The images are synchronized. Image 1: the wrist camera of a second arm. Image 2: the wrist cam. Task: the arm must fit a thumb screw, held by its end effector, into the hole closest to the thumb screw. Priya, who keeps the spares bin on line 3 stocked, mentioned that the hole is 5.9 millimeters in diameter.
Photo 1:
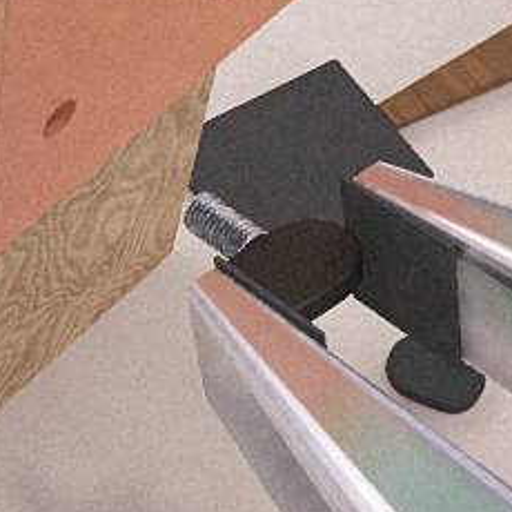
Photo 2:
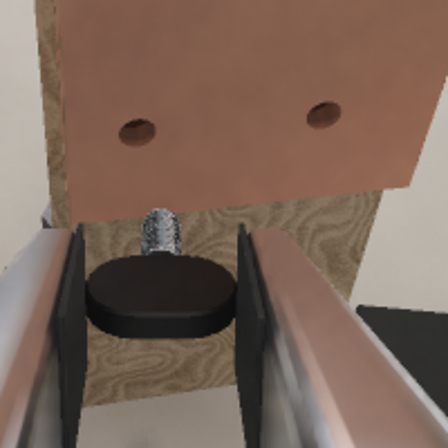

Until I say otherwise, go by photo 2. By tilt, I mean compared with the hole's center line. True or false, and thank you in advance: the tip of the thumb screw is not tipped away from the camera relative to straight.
False
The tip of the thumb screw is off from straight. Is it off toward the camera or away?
away
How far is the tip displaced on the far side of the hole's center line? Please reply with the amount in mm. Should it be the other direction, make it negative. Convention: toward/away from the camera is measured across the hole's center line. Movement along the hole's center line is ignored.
-4
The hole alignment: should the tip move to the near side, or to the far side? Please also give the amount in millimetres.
far side, 4 mm
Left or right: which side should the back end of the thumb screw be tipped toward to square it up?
Right
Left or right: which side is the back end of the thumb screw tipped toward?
Left
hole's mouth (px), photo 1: (59, 119)
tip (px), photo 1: (198, 211)
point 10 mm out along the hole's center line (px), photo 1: (122, 169)
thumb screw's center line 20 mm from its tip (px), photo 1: (316, 294)
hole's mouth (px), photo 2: (137, 133)
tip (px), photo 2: (161, 224)
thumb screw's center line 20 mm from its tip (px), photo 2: (161, 318)
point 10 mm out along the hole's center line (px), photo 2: (147, 180)
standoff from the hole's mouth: 21 mm
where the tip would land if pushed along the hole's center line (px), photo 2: (137, 116)
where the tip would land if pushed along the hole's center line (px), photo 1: (61, 101)
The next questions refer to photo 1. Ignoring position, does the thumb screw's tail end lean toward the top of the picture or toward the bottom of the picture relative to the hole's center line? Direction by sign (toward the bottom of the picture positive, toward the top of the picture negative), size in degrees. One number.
-2
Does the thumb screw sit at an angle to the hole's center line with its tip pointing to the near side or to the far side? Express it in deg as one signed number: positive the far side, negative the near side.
+24
